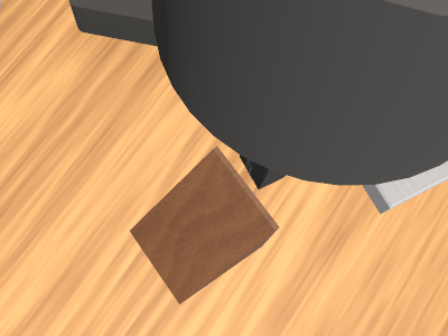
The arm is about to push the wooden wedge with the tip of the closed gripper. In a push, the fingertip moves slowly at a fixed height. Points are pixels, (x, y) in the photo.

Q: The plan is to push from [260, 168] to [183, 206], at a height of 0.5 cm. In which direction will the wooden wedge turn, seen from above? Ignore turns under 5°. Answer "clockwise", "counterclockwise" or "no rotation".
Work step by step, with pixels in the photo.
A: In the photo, it goes mostly left.
The center of mass is at [209, 224]. Projected to the push's height, it's at [208, 228].
The push's line passes above the center of mass.
Pushing left, above the center of mass, turns it counterclockwise.
Answer: counterclockwise
